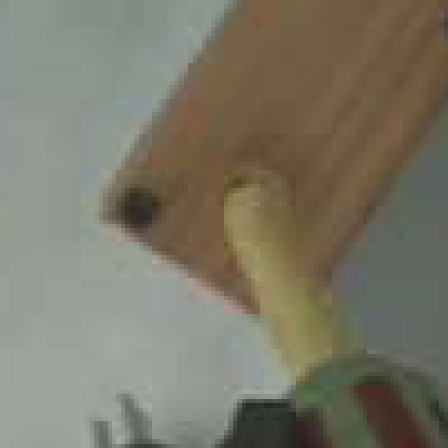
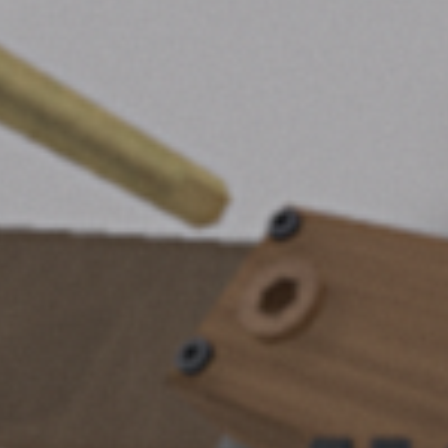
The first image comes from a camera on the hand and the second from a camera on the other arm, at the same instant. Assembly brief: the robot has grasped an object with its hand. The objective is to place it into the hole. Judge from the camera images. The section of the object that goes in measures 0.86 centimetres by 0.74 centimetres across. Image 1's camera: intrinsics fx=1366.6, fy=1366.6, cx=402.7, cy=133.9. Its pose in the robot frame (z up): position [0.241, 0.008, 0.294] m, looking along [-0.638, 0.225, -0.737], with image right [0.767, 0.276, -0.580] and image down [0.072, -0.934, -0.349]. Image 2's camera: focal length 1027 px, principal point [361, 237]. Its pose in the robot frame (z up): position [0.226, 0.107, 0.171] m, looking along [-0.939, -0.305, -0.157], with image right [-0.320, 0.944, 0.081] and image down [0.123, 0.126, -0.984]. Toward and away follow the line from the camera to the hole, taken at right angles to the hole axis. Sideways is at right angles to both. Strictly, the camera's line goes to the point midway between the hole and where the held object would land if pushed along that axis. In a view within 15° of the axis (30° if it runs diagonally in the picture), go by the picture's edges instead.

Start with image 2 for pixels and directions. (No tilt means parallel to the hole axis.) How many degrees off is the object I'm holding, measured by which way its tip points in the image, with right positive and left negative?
15°

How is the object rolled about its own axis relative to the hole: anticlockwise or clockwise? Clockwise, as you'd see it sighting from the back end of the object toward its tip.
Anticlockwise

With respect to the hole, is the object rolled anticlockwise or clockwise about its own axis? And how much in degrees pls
22° anticlockwise

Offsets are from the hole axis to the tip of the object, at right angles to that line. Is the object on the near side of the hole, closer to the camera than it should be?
Yes

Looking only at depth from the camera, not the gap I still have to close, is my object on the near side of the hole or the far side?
It's on the near side.

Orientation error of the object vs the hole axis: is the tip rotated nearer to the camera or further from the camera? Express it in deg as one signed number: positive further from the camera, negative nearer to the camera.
3
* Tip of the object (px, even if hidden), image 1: [249, 206]
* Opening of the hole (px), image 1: [246, 203]
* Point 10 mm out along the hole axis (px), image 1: [243, 212]
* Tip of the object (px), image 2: [213, 206]
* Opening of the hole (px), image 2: [278, 296]
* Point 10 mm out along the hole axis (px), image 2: [246, 261]
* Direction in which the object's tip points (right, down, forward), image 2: [0.60, 0.38, 0.70]
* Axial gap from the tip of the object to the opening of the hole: 24.3 mm
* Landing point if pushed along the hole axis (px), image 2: [295, 298]
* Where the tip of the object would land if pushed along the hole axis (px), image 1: [255, 184]
